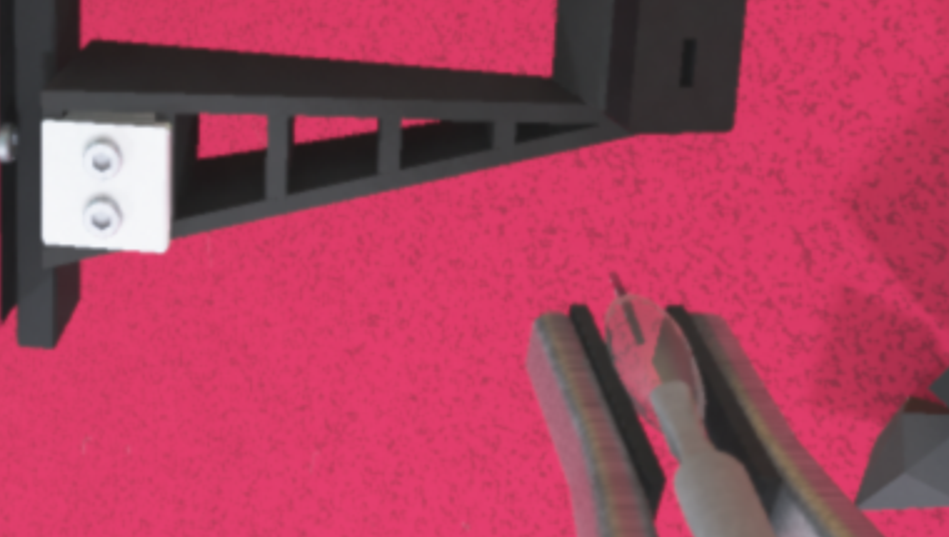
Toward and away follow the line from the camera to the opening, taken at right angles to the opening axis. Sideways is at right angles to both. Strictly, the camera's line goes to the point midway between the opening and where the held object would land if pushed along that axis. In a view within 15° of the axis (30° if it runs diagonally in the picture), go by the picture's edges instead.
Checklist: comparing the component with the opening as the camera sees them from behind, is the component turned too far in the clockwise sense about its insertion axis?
No
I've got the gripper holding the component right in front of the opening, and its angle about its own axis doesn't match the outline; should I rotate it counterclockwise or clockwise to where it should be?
Rotate it 23° clockwise.
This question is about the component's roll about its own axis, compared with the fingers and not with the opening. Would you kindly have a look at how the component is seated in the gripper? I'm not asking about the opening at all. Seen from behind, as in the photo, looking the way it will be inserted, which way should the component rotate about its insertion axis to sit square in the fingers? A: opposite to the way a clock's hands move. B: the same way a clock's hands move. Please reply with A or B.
B
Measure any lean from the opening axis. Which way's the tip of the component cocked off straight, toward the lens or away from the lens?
Away
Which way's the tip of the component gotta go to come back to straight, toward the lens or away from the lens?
Toward
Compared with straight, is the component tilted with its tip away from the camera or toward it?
It's tilted with its tip away from the camera.
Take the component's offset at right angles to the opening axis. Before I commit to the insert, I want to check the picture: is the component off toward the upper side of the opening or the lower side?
It's off toward the lower side in the picture.
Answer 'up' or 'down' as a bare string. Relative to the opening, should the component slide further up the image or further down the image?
up
